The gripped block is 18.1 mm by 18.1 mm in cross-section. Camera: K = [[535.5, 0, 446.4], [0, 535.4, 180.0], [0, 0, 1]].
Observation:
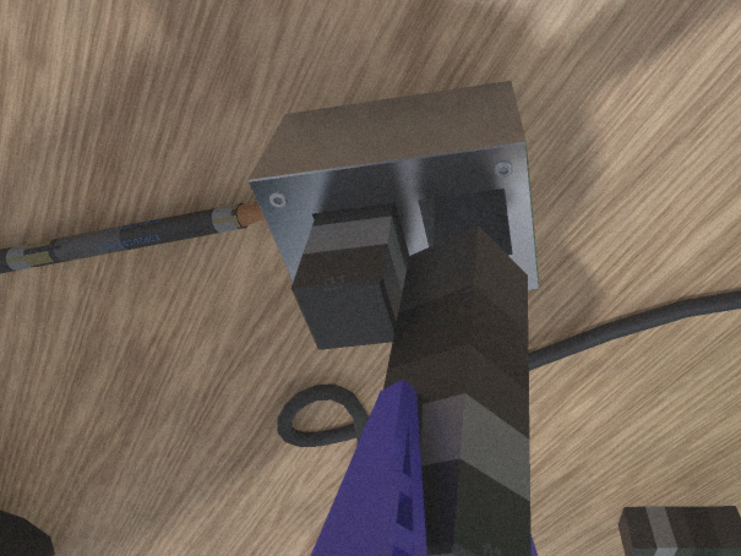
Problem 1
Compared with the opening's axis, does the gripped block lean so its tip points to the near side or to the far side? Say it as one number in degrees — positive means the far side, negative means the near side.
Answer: -9
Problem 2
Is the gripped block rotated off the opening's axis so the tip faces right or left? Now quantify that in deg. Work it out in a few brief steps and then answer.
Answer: Tip at (468, 262)
50 mm back along its center line: (444, 529)
If it were straight, that would be at (480, 509)
The difference has a component of 38.0 px left
At about 7.04 px/mm, that's 38.0 / 7.04 = 5.4 mm
Its back end leans asin(5.4 / 50) = 6° that way, so its tip points right
So: 6° right
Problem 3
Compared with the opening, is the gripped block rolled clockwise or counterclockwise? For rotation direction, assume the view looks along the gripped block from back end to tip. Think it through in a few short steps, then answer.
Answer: Across its tip, its midline runs from (439, 274) to (500, 249)
Matched to the opening, that would run from (431, 263) to (507, 261)
So it's rolled about 28° counterclockwise
So: counterclockwise
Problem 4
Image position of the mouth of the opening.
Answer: (466, 228)
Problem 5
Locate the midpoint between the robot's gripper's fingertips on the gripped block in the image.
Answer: (448, 428)
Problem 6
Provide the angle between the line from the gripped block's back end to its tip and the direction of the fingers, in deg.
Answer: 11
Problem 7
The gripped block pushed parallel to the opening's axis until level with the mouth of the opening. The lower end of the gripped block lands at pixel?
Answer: (467, 228)
